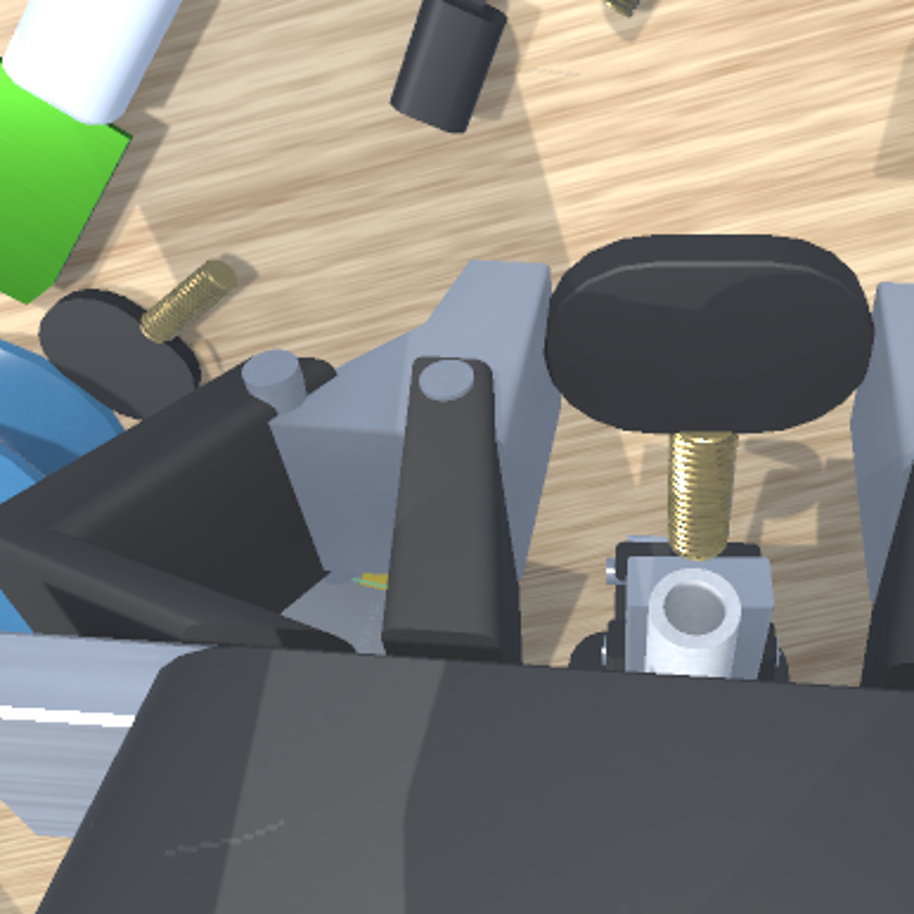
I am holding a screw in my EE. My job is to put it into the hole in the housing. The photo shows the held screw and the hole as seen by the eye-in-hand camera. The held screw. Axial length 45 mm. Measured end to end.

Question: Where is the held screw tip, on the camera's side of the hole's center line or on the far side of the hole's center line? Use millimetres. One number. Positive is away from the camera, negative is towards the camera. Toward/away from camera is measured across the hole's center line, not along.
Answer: 3

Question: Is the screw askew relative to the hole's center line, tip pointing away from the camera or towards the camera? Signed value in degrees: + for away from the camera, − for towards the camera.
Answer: 0

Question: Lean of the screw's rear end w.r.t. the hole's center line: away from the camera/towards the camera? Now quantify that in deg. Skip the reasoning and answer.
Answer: 0°
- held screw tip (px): (697, 536)
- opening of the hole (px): (694, 607)
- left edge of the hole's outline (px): (663, 603)
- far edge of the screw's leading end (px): (700, 513)
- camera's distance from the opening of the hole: 13.2 cm
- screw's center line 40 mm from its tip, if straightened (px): (724, 291)
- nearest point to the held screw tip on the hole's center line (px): (700, 558)
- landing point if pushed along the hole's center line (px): (692, 585)
